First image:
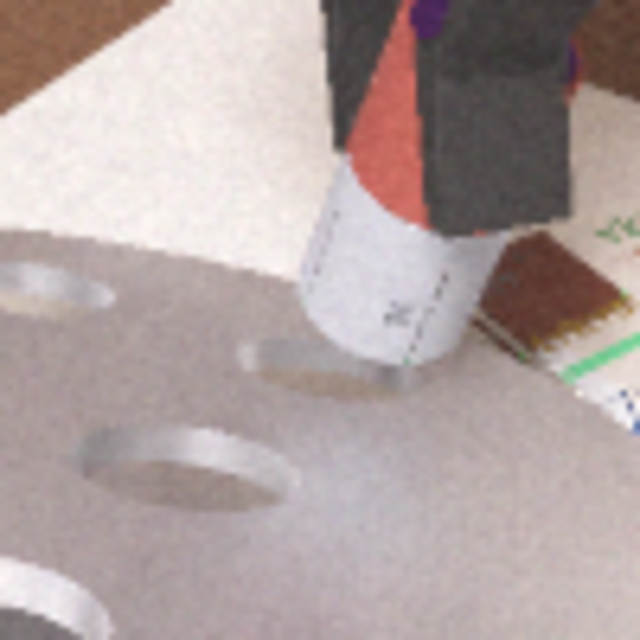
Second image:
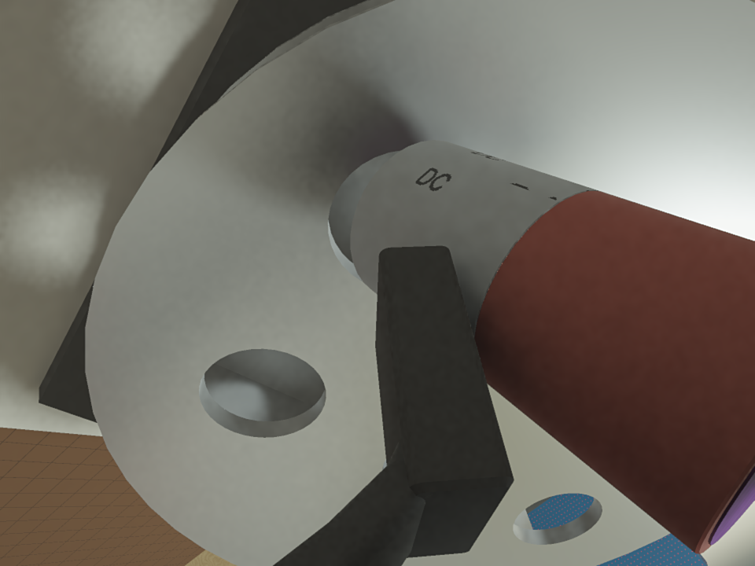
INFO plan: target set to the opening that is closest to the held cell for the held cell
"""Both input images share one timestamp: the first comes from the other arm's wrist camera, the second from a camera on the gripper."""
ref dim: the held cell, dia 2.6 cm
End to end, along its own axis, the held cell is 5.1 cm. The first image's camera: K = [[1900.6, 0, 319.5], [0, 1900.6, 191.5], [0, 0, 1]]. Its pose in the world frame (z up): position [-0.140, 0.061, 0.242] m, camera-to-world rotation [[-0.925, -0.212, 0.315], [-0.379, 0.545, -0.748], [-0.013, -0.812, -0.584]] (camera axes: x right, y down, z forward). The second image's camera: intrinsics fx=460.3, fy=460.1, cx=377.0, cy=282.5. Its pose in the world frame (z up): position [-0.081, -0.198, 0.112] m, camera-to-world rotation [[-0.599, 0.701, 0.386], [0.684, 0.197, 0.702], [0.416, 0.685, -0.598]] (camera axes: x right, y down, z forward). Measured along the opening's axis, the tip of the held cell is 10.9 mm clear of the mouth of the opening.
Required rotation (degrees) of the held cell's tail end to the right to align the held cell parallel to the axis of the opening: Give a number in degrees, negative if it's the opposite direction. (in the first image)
-10.5
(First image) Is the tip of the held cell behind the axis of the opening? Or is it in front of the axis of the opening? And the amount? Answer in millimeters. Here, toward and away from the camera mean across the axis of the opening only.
Behind, 1.4 mm
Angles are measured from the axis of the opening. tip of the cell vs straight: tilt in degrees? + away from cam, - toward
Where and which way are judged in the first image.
+26.8°
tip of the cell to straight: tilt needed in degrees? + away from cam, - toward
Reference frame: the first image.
-26.8°
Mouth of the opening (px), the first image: [330, 367]
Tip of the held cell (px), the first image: [379, 301]
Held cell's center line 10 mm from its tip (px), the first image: [400, 253]
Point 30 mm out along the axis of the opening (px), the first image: [361, 171]
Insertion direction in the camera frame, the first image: [-0.15, 0.97, 0.21]
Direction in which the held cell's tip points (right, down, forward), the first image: [-0.28, 0.73, 0.62]
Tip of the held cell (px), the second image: [419, 223]
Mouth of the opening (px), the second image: [405, 226]
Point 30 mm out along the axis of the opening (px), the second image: [436, 326]
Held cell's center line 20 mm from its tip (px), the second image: [516, 276]
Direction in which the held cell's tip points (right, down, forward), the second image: [-0.55, -0.43, 0.71]
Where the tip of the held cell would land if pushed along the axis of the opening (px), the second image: [409, 197]
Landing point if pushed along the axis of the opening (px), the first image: [368, 370]
